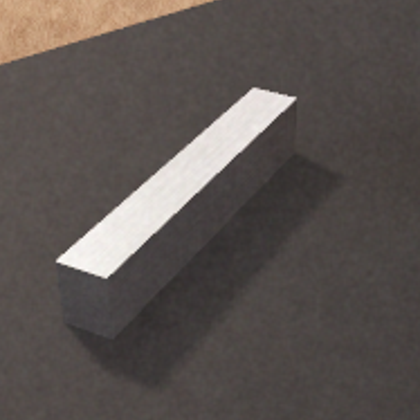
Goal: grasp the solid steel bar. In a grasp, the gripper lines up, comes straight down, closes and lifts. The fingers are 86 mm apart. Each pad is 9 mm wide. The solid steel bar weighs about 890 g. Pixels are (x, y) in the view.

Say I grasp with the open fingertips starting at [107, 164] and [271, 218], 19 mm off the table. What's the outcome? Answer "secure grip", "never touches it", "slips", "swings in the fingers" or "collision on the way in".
secure grip
